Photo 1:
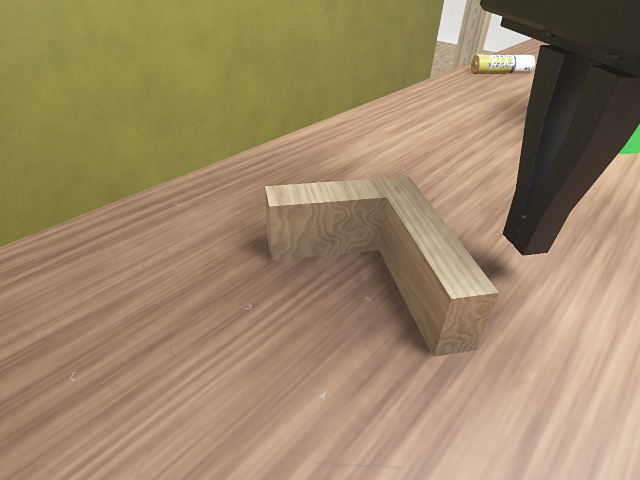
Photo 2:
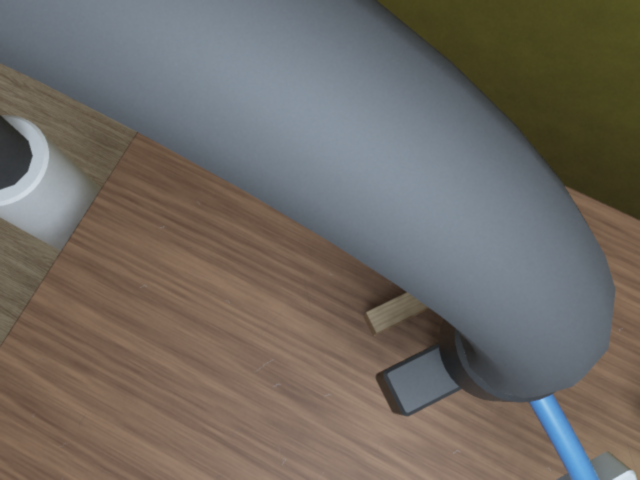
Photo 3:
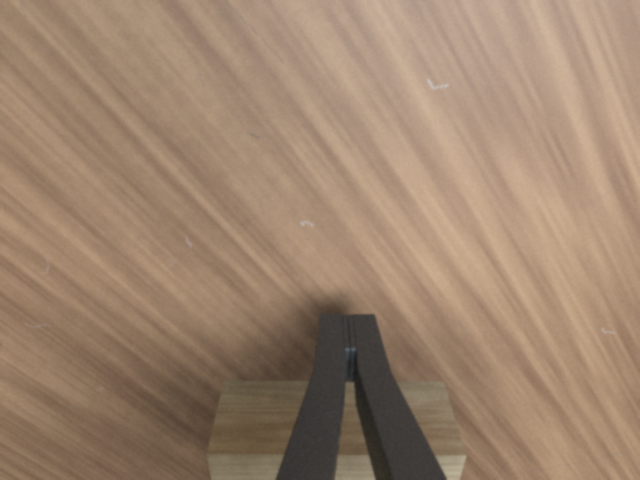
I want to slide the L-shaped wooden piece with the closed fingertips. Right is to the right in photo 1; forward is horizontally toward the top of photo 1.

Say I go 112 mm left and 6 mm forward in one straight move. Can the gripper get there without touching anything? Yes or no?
No
